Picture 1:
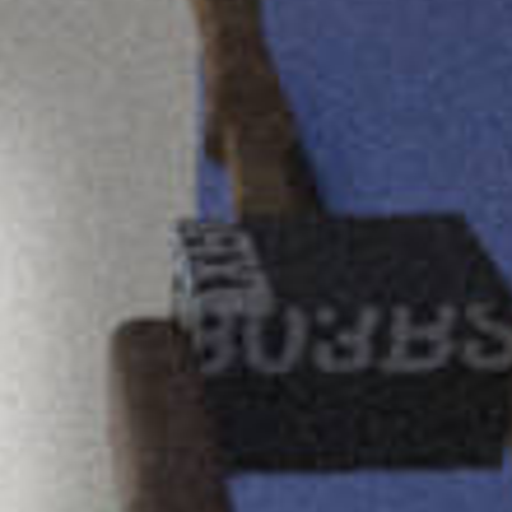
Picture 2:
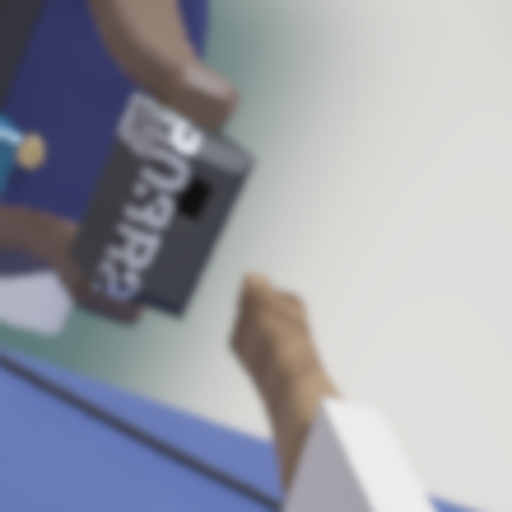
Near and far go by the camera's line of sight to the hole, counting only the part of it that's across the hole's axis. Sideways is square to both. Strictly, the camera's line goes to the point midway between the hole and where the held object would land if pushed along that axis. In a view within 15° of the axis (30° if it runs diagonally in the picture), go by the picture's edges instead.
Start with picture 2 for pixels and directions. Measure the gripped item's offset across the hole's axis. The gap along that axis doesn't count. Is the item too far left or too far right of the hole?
right

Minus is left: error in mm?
0.9 mm

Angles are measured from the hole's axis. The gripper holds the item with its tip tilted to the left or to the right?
The tip is tilted to the right.

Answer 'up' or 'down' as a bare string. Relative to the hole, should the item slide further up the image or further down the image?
up

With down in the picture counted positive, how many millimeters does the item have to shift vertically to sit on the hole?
-3.9 mm

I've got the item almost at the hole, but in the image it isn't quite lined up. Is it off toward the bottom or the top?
bottom

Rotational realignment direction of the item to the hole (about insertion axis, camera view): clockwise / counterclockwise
clockwise

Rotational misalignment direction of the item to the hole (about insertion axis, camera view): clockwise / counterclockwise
counterclockwise

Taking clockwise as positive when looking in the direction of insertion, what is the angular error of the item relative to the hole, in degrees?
-9°
